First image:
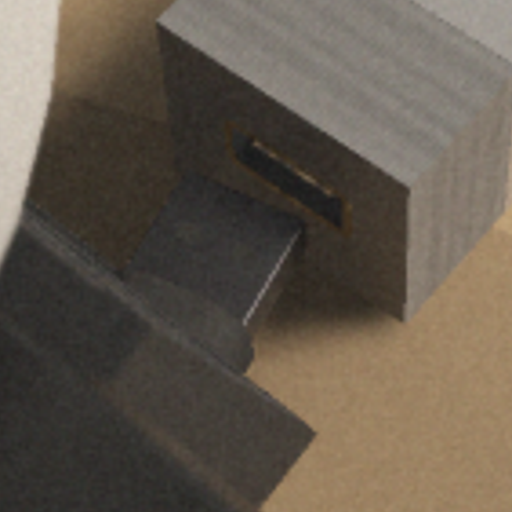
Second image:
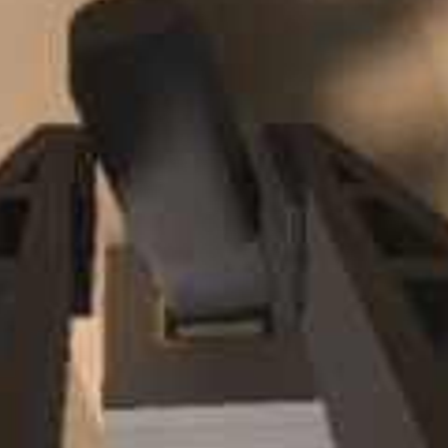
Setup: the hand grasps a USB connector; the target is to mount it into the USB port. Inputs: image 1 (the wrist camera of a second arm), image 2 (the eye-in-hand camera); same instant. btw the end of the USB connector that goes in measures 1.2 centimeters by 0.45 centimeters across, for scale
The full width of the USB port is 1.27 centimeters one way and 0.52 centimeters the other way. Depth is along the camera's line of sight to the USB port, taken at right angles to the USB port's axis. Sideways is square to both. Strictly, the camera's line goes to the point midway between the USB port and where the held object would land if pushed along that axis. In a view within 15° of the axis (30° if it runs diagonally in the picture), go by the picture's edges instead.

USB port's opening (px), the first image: [287, 178]
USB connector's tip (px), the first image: [247, 207]
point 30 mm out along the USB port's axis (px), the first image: [65, 414]
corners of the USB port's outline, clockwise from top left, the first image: [231, 124], [343, 199], [344, 231], [234, 158]
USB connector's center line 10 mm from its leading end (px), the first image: [194, 295]
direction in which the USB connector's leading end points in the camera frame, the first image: [0.43, -0.80, 0.41]
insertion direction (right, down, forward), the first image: [0.60, -0.71, 0.37]
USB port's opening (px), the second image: [219, 318]
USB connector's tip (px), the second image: [224, 295]
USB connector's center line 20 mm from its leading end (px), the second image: [180, 175]
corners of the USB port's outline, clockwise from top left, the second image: [163, 302], [272, 297], [277, 335], [164, 340]
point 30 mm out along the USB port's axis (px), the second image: [211, 131]
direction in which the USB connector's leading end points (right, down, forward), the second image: [0.27, 0.77, 0.57]
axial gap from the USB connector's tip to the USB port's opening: 4.8 mm
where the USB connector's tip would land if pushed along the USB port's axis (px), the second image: [225, 321]
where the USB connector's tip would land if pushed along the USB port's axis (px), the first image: [281, 171]
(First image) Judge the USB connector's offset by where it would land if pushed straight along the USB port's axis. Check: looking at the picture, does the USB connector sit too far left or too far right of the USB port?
Too far left
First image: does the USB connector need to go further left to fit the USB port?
no
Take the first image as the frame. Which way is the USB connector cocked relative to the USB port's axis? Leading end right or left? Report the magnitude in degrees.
11° left
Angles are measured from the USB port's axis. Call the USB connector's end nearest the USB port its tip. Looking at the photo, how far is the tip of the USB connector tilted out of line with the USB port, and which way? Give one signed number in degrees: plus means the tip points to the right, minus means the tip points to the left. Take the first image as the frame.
-11°
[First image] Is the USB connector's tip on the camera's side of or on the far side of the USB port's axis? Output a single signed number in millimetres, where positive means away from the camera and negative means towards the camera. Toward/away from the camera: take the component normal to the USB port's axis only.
-0.1
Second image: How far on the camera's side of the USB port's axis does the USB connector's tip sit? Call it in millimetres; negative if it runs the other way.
+0.4
